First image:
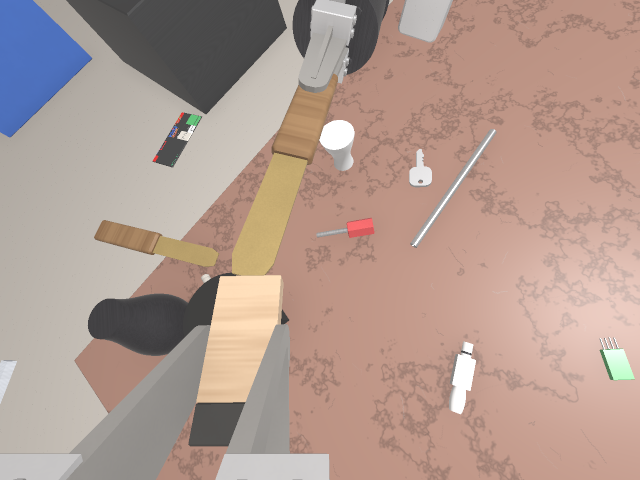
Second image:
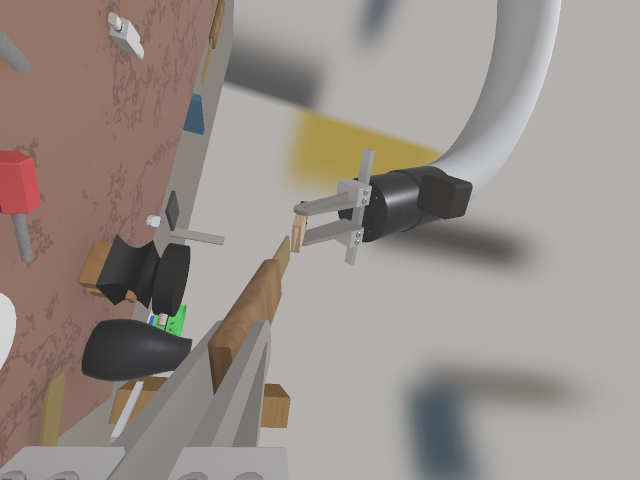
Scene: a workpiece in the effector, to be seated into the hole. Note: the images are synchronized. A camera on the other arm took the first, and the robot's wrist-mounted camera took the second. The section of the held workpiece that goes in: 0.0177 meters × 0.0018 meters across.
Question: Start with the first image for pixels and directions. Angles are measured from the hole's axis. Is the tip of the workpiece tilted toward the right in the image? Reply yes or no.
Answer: no
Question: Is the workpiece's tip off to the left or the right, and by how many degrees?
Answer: The left, 12°
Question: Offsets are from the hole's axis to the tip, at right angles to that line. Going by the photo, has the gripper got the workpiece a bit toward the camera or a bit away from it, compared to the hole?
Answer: A bit away from the camera, 5.3 mm.
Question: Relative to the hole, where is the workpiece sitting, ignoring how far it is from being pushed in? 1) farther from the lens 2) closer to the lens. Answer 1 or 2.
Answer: 1
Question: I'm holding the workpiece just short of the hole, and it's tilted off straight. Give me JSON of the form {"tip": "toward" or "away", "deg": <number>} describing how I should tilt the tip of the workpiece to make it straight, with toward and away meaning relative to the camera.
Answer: {"tip": "toward", "deg": 4}
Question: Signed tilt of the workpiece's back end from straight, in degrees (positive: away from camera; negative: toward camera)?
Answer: -4°
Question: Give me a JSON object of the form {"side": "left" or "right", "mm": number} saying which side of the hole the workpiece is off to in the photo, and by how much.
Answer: {"side": "left", "mm": 2.5}
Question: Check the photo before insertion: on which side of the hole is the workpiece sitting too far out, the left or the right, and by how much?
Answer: The left, 2.5 mm
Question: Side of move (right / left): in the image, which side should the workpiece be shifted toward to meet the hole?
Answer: Right
